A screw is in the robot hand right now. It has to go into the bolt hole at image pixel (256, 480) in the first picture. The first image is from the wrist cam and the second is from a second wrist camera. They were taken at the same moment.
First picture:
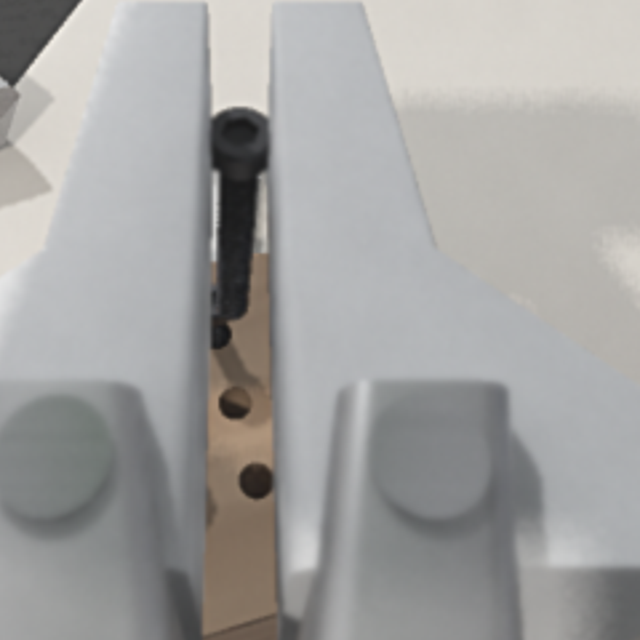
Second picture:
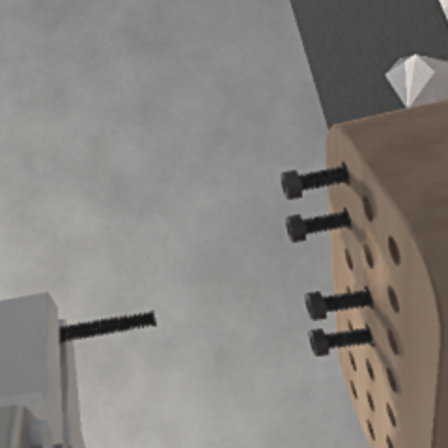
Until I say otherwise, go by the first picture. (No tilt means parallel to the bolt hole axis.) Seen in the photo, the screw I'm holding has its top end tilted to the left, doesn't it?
No

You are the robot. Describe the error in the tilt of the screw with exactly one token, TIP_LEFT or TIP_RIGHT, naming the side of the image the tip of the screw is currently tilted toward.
TIP_LEFT

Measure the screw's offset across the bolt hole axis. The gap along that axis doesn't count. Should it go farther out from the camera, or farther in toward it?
Farther in toward the camera, 4 mm.

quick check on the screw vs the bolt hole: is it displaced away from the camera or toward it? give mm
away from the camera, 4 mm

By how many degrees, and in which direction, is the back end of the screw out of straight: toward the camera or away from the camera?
2°, toward the camera

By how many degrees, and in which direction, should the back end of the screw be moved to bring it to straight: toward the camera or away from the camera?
2°, away from the camera

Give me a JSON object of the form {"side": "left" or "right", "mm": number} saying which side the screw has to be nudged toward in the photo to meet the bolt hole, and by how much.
{"side": "right", "mm": 3}

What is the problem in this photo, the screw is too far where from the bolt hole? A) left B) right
A
